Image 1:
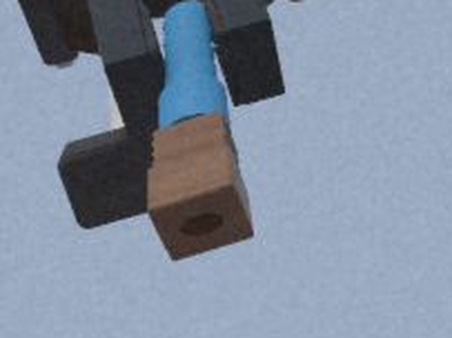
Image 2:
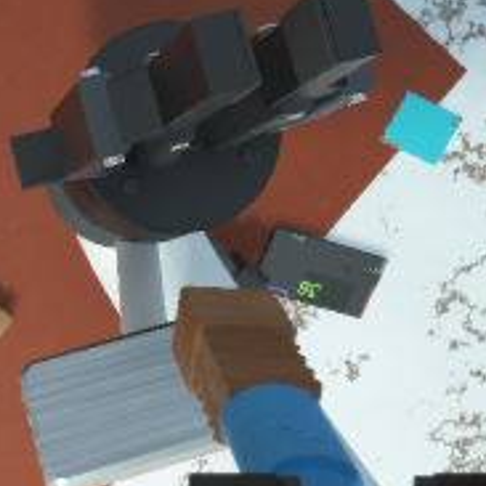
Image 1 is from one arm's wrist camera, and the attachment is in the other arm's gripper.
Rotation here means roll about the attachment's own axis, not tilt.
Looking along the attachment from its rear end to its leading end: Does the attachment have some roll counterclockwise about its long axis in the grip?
No
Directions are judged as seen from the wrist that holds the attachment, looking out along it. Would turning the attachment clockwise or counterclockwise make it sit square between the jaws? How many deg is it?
6° counterclockwise
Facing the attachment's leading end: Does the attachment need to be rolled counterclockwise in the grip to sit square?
No
